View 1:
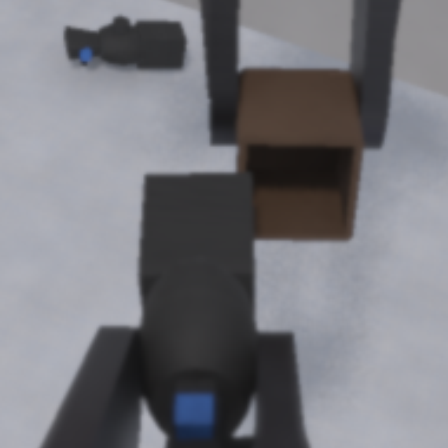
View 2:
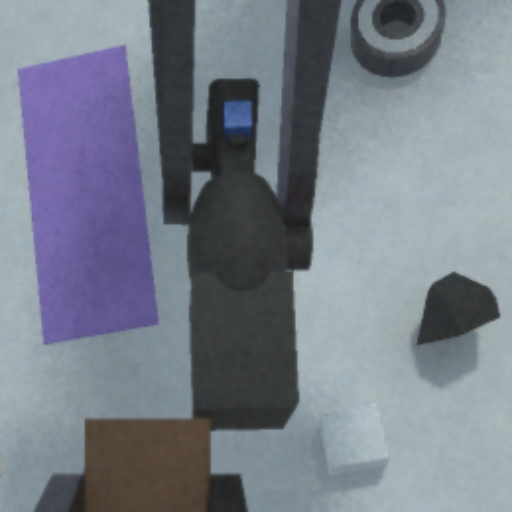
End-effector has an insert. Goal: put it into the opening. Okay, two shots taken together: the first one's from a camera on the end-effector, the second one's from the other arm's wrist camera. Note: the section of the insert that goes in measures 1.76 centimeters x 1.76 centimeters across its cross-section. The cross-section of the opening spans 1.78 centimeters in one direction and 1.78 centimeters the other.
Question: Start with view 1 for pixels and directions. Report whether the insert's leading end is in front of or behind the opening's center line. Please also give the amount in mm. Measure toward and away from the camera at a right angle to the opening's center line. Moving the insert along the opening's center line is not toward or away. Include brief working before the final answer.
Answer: View 1: tip at (199, 211), opening at (297, 191)
View 2: tip at (243, 419), opening at (150, 425)
Let g be the gap along the axis, d the offset away from view 1's camera, and s the offset to the right in view 1
s ≈ -16.6 mm
In view 1 it looks 2.0 mm out along the axis: 0.55 g + 0.83 d + 0.07 s = 2.0
In view 2 it looks 1.1 mm out along the axis: 0.99 g - 0.11 d = 1.1
Solving: g = 1.4 mm, d = 2.9 mm
Answer: Behind, 2.9 mm
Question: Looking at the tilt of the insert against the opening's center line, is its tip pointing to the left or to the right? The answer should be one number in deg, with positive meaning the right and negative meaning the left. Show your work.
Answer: Tip at (199, 211)
30 mm back along its center line: (198, 343)
If it were straight, that would be at (192, 326)
The difference has a component of 5.2 px to the right
At about 6.67 px/mm, that's 5.2 / 6.67 = 0.8 mm
Its back end leans asin(0.8 / 30) = 2° that way, so its tip points to the left
Answer: -2
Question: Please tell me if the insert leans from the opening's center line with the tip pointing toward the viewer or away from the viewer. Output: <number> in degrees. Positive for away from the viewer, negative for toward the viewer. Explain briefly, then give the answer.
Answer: Tip at (199, 211)
30 mm back along its center line: (198, 343)
If it were straight, that would be at (192, 326)
The difference has a component of 17.8 px away from the viewer
At about 5.01 px/mm, that's 17.8 / 5.01 = 3.6 mm
Its back end leans asin(3.6 / 30) = 7° that way, so its tip points toward the viewer
Answer: -7
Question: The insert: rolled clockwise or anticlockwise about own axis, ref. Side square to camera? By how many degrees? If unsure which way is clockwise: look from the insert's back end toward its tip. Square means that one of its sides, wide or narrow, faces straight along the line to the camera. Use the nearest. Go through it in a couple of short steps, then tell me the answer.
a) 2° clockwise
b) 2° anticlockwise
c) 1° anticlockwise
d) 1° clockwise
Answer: Across its tip, its midline runs from (150, 212) to (248, 210)
Square to the camera, that would run from (150, 210) to (248, 211)
So it's rolled about 2° anticlockwise
Answer: b
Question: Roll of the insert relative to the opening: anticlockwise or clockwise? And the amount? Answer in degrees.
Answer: Anticlockwise, 2°
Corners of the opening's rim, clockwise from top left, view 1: (246, 143), (355, 146), (345, 235), (243, 233)
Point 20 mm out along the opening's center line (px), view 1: (302, 263)
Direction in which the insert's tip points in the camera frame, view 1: [-0.02, -0.76, 0.65]
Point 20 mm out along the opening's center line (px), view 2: (150, 311)
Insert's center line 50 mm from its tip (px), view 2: (233, 160)
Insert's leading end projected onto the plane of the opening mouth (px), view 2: (243, 427)
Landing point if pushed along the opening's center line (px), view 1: (199, 206)
